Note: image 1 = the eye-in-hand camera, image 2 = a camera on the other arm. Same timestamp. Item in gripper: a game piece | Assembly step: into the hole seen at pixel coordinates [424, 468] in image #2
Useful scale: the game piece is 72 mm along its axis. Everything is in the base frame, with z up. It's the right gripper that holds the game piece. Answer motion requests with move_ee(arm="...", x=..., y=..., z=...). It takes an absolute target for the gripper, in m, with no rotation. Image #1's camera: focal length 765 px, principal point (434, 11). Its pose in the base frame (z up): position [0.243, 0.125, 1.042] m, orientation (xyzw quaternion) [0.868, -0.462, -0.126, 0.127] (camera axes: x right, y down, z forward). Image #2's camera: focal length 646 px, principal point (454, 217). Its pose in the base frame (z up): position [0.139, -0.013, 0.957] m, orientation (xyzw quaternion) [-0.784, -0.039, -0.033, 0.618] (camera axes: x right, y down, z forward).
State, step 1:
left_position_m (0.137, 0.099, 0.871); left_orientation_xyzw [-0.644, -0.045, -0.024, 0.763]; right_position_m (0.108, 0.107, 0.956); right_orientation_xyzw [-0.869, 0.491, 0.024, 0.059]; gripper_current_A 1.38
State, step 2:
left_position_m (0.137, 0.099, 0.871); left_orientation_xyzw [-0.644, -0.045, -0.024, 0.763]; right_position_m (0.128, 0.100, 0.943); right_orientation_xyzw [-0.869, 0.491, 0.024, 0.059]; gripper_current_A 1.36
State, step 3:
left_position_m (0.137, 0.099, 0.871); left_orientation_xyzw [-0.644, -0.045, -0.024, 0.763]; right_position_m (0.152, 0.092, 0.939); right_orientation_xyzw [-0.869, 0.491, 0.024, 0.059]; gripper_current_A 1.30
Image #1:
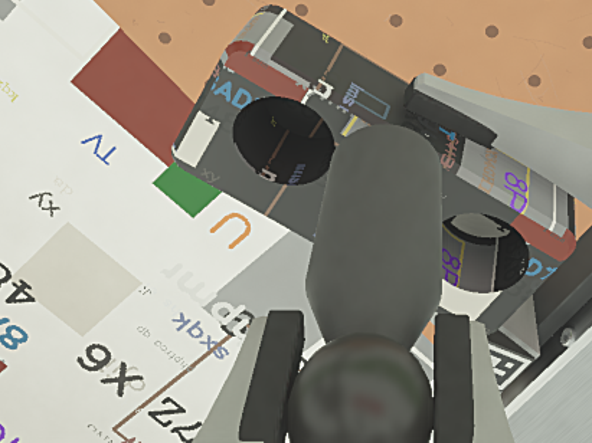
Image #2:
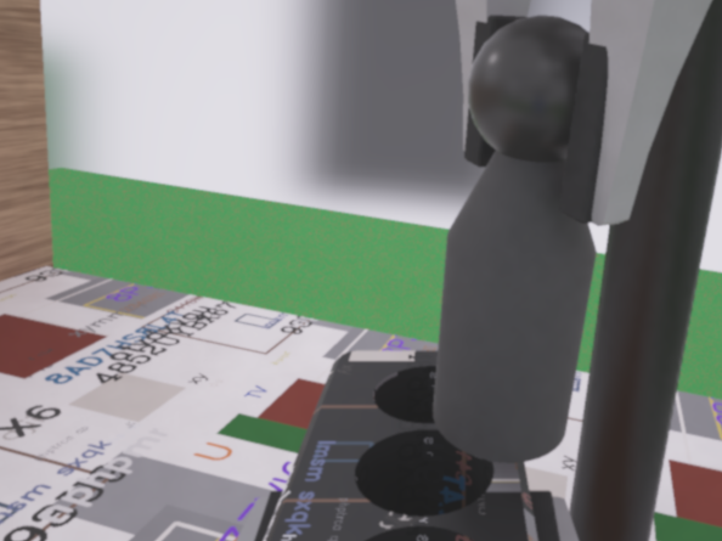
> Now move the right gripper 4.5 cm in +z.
move_ee(arm="right", x=0.152, y=0.092, z=0.984)
